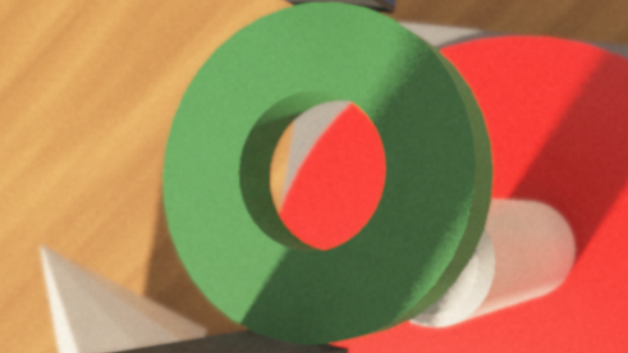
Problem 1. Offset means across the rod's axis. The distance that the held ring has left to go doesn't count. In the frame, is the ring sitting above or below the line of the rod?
Above
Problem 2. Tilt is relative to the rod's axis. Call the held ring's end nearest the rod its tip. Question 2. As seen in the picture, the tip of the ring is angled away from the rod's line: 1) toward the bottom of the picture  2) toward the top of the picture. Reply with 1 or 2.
1
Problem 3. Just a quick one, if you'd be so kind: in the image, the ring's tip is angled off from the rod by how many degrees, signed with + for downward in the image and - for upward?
+1.6°
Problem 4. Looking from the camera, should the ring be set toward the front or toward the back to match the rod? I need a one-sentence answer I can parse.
It should be set toward the front.
